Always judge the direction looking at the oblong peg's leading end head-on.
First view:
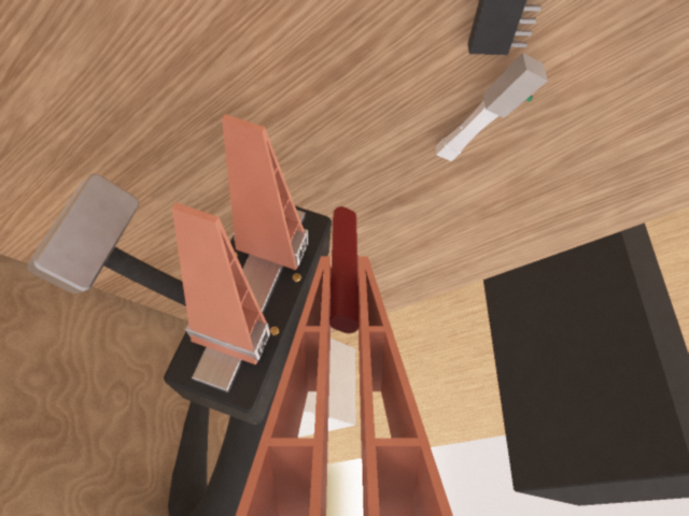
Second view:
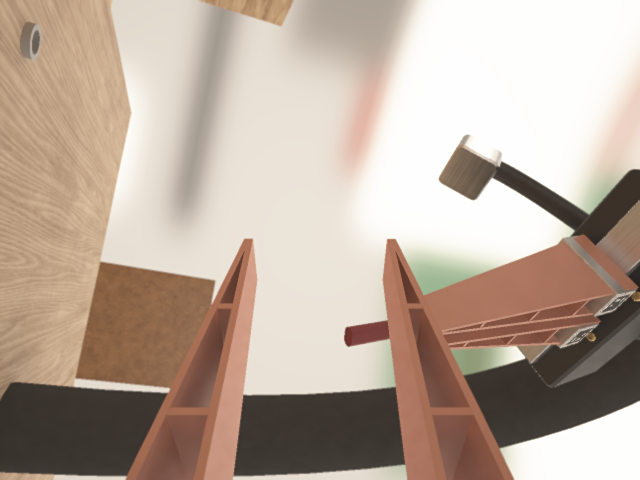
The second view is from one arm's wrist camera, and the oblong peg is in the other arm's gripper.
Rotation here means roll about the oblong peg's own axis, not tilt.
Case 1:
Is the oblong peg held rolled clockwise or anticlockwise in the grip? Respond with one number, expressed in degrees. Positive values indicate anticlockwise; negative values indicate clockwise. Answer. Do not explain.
29.7
